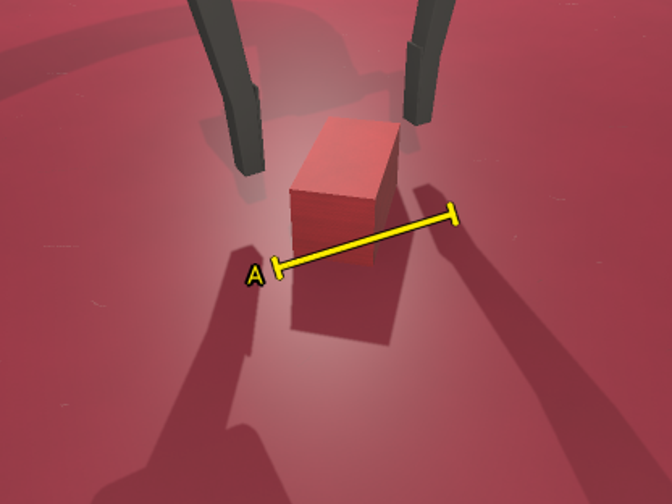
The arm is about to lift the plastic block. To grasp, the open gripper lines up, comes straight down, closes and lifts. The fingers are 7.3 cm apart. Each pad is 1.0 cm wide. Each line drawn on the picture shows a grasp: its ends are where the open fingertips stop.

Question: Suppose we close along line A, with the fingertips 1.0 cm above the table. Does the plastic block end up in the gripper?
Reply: No.
